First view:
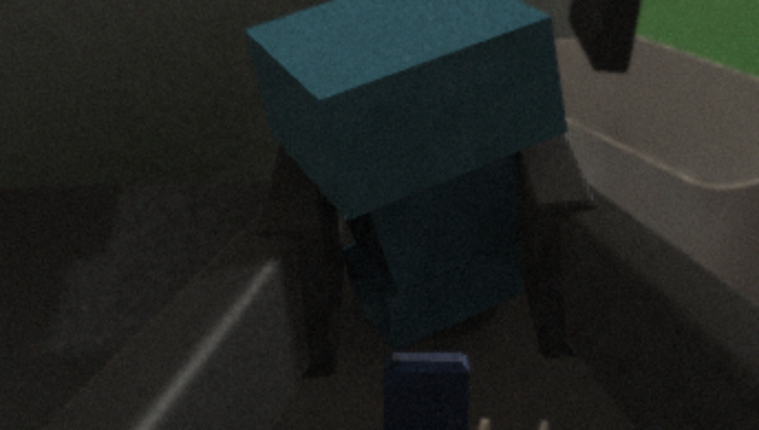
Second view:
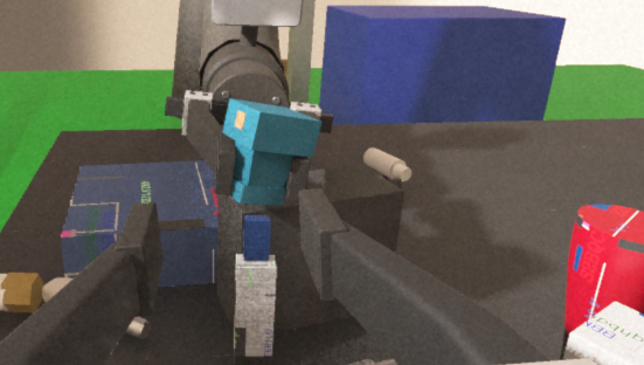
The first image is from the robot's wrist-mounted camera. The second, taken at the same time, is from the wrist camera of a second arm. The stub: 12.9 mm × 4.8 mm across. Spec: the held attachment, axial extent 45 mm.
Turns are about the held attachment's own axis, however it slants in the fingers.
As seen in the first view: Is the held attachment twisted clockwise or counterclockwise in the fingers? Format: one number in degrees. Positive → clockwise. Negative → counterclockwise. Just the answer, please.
-23
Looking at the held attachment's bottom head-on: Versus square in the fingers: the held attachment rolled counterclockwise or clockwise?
Clockwise
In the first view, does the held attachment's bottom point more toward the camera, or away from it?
Away
